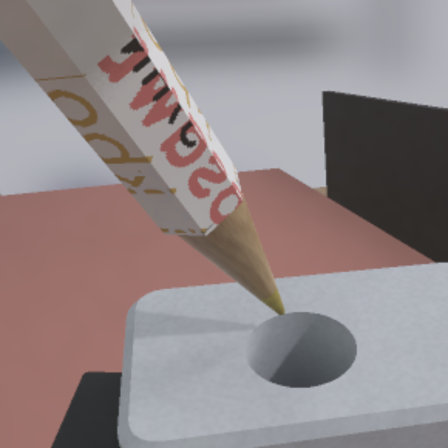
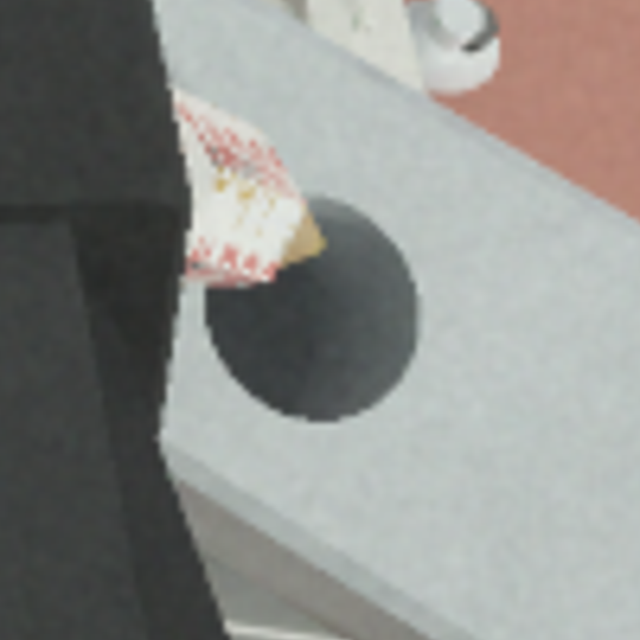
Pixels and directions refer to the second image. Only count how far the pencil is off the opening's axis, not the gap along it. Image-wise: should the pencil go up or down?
Down
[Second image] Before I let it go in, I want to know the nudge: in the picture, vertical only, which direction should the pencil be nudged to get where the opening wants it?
Down
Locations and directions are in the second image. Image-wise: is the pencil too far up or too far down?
Too far up
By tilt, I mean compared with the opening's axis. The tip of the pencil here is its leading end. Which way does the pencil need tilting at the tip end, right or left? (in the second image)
Left
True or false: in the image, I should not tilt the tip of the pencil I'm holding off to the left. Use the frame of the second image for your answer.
False
